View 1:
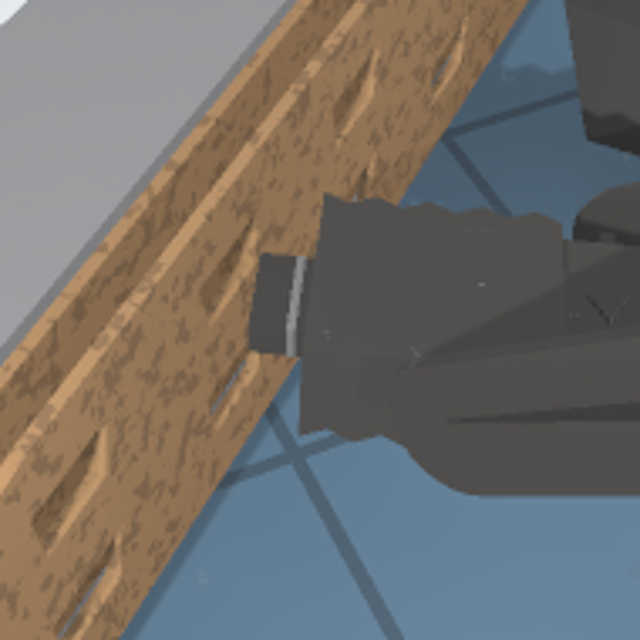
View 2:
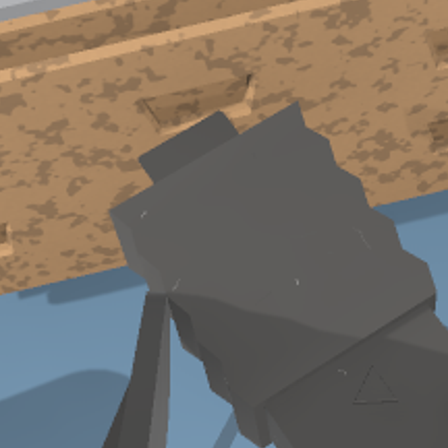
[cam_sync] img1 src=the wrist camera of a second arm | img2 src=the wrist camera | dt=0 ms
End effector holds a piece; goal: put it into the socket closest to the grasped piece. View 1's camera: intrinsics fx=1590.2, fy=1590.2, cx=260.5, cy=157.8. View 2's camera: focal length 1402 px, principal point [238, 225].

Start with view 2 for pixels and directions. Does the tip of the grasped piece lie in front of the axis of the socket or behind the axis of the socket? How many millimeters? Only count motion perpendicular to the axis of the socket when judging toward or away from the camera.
Behind, 0.2 mm
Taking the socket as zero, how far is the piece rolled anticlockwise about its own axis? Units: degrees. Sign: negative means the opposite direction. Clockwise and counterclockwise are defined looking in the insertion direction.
-1
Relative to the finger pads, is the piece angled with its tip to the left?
Yes
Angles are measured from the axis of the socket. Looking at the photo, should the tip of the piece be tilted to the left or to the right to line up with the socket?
To the right.
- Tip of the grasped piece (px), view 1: [253, 305]
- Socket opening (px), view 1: [231, 272]
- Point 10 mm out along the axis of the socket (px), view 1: [310, 302]
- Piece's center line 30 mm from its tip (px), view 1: [525, 333]
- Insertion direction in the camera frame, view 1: [-0.89, -0.30, 0.35]
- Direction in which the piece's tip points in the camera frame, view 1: [-0.99, -0.09, 0.08]
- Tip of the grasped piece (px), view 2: [181, 145]
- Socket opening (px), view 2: [200, 106]
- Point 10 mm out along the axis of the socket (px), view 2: [217, 179]
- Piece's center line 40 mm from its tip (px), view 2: [385, 425]
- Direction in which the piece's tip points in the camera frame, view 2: [-0.53, -0.73, 0.43]
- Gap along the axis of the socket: 4.5 mm
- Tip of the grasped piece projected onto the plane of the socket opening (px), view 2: [174, 113]
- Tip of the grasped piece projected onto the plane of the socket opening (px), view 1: [218, 291]
